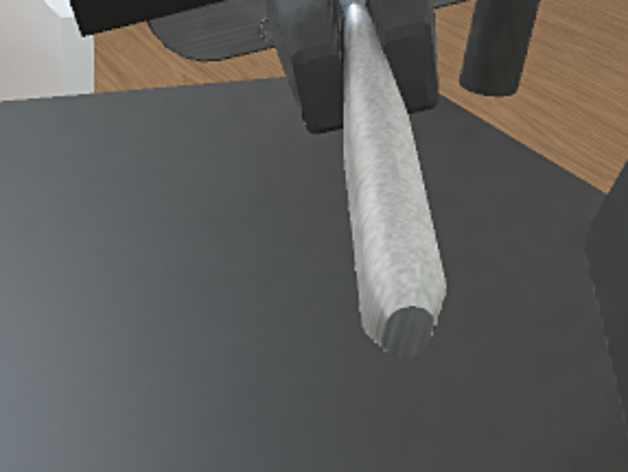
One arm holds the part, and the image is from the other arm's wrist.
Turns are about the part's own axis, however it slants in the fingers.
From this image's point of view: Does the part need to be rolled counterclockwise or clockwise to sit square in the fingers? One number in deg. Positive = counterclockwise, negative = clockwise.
19

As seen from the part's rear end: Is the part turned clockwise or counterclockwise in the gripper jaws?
counterclockwise

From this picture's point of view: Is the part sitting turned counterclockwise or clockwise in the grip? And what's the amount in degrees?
19 deg clockwise
